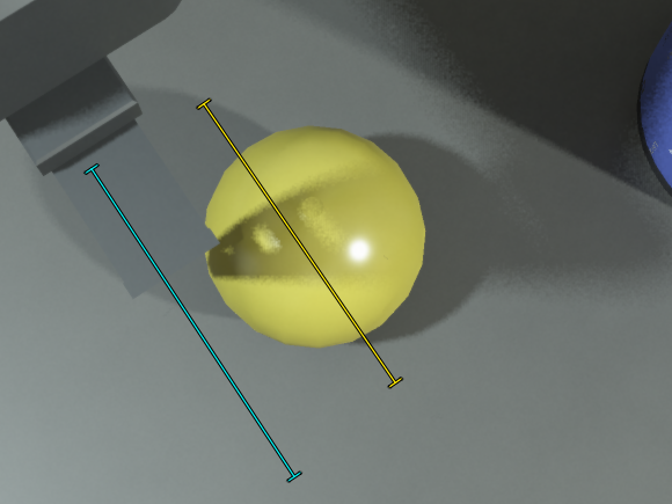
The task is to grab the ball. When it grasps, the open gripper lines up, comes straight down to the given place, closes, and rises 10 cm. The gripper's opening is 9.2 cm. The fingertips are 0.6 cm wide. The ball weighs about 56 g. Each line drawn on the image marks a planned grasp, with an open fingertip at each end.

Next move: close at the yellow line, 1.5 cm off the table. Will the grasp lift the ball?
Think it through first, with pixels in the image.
Open fingertips: (203, 103) and (395, 382)
Way in: clear.
The fingers overlap it by 4.1 cm from their tips.
Width at the pads: 5.6 cm
Once gripped, the pads press on it head-on.
Weight: about 56 g
Center of mass: (314, 237), 0.3 cm horizontally from the middle of where it's gripped
The pads can hold that.
Answer: Yes
